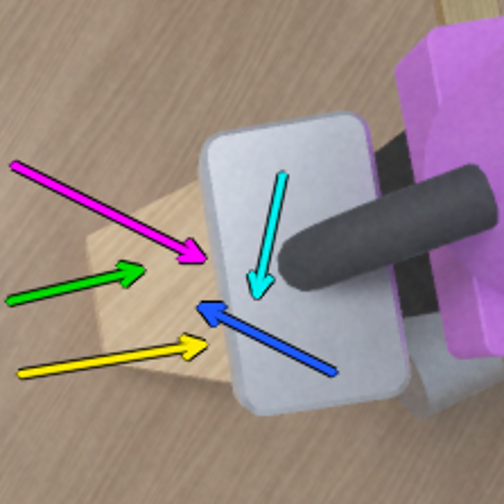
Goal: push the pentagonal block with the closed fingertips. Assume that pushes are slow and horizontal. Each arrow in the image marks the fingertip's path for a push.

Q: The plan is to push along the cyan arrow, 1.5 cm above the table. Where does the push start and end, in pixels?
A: From (282, 175) to (256, 294)

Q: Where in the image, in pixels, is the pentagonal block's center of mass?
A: (179, 289)

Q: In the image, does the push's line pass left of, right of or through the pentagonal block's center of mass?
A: Right of it

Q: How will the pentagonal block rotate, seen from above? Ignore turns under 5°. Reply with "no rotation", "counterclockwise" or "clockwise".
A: clockwise
